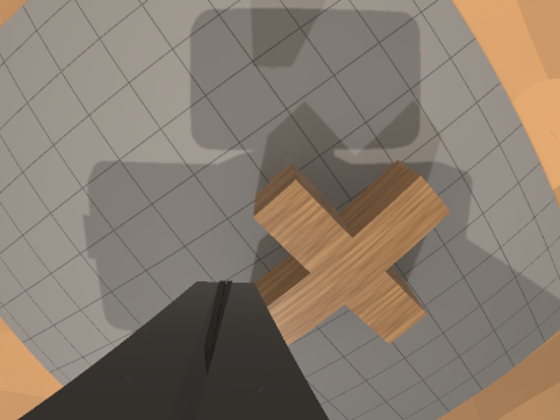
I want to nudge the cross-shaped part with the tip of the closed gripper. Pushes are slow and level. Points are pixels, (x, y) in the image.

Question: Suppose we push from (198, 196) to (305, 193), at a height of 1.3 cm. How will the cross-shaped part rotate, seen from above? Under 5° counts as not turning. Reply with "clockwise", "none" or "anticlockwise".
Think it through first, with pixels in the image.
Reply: In the image, it goes mostly right.
The center of mass is at (342, 256).
The push's line passes above the center of mass.
Pushing right, above the center of mass, turns it clockwise.
Answer: clockwise
